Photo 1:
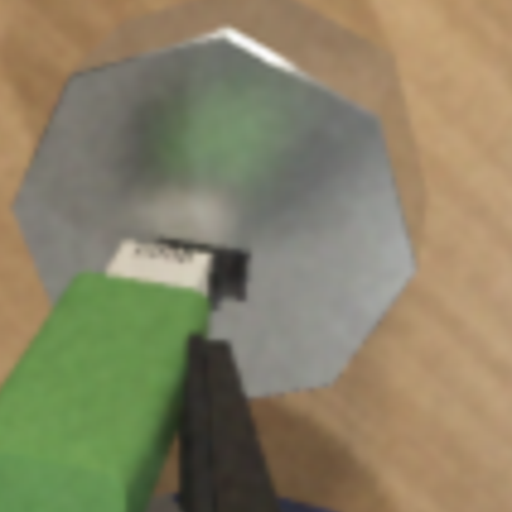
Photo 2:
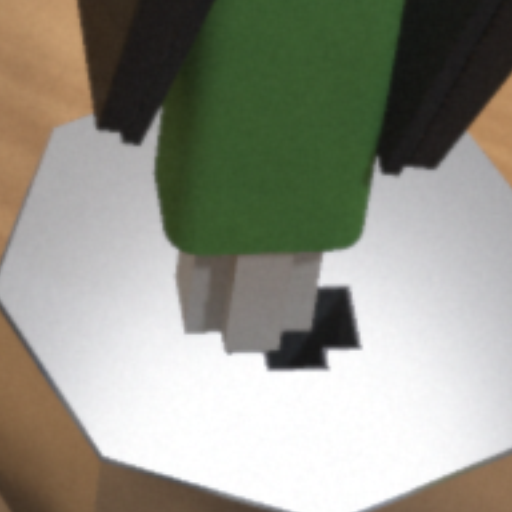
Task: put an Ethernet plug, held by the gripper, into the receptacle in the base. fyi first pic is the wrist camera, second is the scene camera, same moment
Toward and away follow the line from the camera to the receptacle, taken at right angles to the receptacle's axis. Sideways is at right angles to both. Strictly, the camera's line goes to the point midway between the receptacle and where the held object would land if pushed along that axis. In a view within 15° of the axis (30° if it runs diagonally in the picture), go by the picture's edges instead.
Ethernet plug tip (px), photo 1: (166, 269)
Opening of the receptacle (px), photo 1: (202, 269)
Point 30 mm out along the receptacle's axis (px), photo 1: (149, 382)
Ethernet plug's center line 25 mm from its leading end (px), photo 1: (118, 361)
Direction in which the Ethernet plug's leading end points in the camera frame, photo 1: [0.25, -0.53, 0.81]
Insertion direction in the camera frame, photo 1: [0.25, -0.53, 0.81]
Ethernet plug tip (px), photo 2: (242, 305)
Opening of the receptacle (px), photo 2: (288, 319)
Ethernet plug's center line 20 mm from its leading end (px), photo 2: (262, 168)
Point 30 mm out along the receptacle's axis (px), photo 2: (322, 112)
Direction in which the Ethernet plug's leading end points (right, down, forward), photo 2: [0.02, 0.72, 0.70]
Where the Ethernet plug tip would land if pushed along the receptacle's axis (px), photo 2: (240, 319)
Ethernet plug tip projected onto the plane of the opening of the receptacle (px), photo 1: (169, 262)
